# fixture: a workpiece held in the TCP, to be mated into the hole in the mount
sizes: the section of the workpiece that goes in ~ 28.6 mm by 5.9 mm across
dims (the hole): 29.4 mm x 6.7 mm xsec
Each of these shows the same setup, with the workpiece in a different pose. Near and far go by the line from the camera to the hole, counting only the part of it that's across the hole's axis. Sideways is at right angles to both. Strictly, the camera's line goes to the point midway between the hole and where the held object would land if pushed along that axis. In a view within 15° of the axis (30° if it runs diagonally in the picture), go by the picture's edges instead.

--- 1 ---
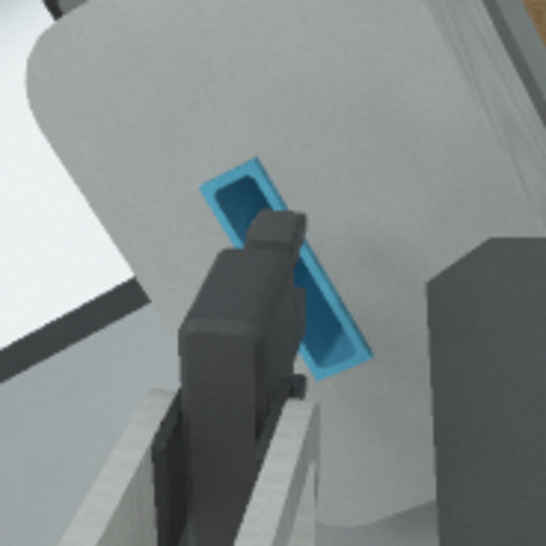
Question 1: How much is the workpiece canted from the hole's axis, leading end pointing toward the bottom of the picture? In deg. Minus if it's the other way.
0

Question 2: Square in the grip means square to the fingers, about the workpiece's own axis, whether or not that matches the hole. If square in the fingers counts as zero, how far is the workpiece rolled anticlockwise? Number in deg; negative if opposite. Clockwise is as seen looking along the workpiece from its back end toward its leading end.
0

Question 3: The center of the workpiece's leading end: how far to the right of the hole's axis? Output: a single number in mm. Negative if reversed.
3

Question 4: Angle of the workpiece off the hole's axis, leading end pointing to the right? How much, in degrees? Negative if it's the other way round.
-6

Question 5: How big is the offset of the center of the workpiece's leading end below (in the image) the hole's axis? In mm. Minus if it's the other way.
-2

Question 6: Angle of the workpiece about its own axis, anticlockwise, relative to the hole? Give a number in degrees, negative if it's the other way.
-31
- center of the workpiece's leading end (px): (284, 304)

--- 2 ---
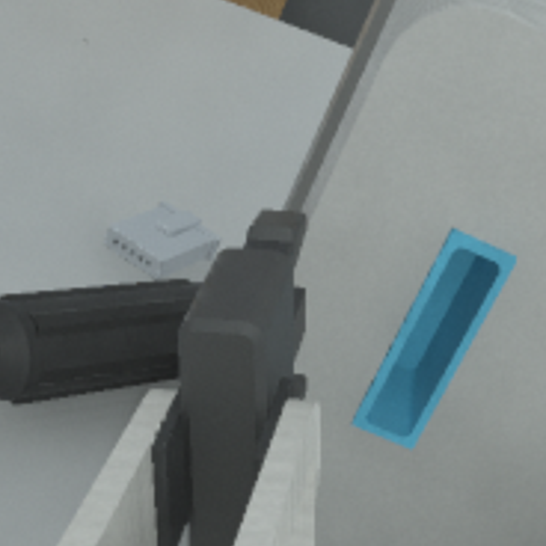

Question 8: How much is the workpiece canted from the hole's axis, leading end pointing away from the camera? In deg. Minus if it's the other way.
1

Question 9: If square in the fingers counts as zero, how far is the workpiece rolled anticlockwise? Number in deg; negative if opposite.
0

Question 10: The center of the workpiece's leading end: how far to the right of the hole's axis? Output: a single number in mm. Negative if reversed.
-20

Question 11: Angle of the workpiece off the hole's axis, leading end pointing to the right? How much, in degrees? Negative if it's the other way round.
2

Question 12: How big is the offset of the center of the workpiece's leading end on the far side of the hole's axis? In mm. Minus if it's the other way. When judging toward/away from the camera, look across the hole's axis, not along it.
-4

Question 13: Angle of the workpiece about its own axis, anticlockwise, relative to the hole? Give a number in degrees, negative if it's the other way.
23
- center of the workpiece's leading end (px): (284, 304)

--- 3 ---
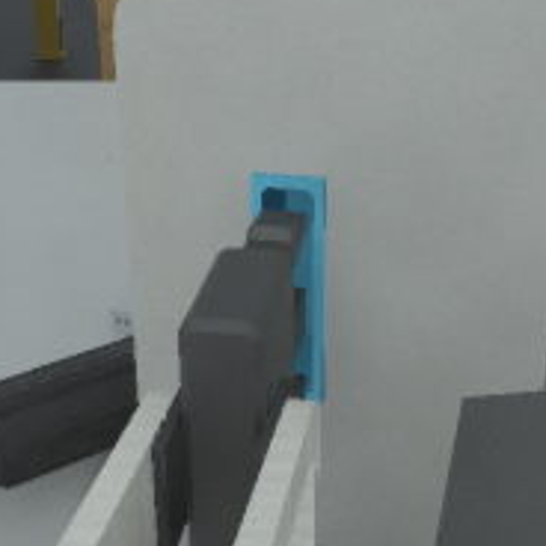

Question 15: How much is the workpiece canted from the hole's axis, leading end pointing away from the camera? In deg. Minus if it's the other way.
0

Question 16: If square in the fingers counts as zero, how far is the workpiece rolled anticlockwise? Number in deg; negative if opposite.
0

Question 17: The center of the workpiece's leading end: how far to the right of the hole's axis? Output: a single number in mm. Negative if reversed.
0

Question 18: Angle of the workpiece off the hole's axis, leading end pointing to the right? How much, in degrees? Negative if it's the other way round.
0

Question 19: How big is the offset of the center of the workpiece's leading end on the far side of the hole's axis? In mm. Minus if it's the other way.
0

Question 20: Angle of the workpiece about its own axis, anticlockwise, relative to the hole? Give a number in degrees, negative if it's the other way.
0
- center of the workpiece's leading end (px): (284, 304)

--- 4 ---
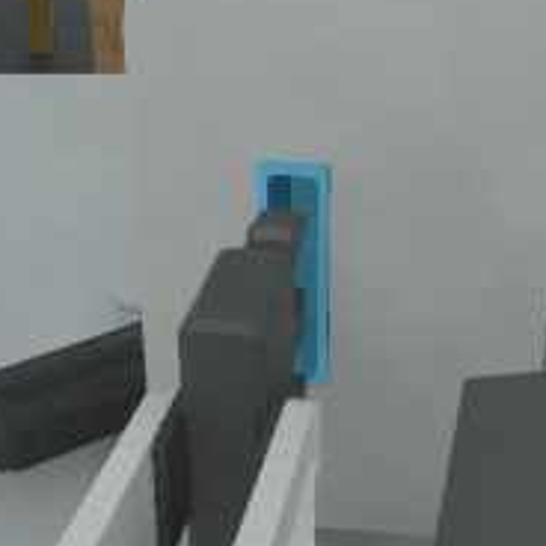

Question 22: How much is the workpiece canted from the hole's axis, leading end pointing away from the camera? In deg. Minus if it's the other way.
0

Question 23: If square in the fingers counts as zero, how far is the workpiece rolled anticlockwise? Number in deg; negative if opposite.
0

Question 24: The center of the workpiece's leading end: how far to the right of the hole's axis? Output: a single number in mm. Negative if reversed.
0

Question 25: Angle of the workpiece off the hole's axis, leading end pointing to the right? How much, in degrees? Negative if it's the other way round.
0

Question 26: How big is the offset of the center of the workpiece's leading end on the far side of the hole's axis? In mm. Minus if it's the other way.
0

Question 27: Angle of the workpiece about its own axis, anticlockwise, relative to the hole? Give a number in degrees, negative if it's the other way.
0
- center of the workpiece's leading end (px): (284, 304)

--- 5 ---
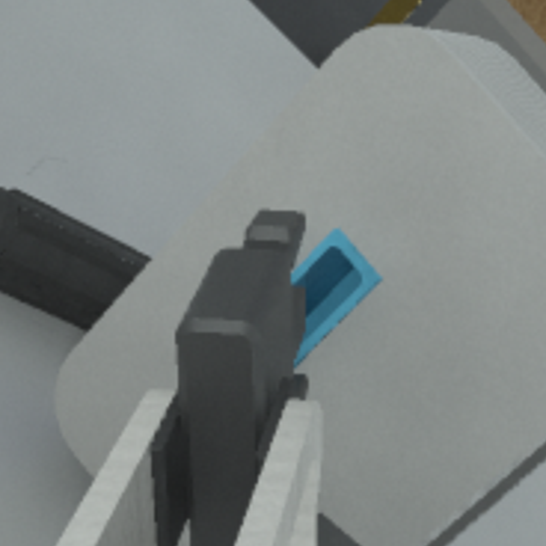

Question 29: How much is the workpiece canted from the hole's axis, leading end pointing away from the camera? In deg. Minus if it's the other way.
11

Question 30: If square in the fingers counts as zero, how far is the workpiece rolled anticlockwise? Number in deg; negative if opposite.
1

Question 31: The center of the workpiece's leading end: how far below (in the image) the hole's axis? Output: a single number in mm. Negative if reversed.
-3

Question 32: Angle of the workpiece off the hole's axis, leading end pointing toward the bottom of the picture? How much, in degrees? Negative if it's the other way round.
-22

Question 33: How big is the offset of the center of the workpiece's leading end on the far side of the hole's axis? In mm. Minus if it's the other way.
-7

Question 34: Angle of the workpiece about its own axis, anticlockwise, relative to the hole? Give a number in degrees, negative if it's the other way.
40
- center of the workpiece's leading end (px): (283, 304)

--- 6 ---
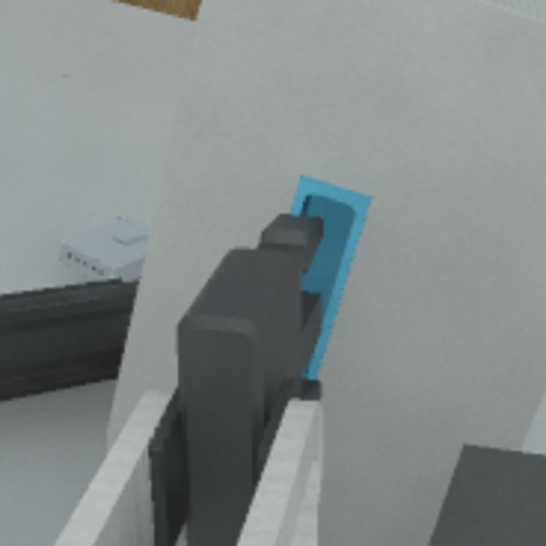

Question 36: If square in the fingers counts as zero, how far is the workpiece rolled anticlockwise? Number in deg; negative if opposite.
0

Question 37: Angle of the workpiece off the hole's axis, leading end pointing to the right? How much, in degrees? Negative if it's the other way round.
4

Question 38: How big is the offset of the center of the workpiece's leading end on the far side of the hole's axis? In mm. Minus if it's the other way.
0

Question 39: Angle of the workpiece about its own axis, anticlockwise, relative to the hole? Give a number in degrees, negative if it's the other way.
15
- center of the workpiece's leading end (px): (300, 309)

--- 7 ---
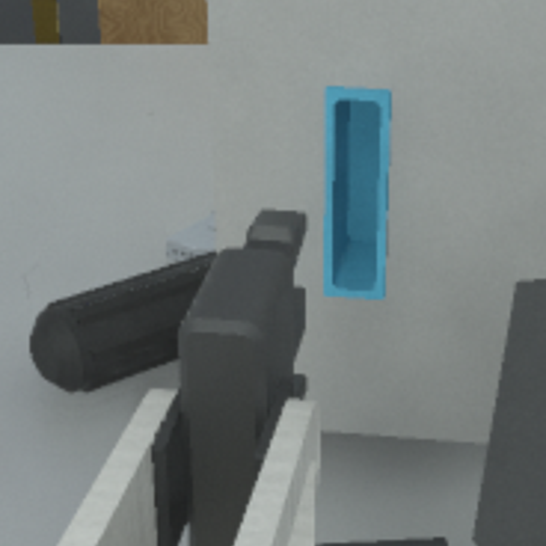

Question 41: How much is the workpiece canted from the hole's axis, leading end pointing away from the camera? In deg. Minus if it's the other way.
0

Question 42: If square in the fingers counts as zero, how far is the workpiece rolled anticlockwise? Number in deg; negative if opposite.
0

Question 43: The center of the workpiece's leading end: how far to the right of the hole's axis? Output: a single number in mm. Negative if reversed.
-4

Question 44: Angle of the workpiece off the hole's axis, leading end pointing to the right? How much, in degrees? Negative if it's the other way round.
0

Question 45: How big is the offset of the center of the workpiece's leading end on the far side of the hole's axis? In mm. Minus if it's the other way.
5

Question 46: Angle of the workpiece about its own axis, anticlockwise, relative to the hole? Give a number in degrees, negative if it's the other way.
0
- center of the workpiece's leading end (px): (284, 304)

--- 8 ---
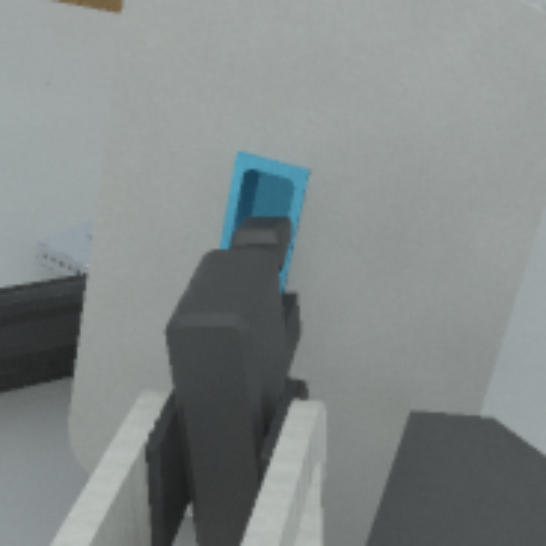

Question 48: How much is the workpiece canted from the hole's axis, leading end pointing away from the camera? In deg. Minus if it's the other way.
2

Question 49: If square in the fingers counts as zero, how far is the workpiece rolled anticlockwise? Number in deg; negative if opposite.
5

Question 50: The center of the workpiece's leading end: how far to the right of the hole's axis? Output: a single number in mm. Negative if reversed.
5

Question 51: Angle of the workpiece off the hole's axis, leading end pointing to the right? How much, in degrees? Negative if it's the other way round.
0

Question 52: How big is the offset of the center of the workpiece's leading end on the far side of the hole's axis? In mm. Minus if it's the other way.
1

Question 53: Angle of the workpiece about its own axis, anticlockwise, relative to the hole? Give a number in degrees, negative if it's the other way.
17
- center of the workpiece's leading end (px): (277, 311)
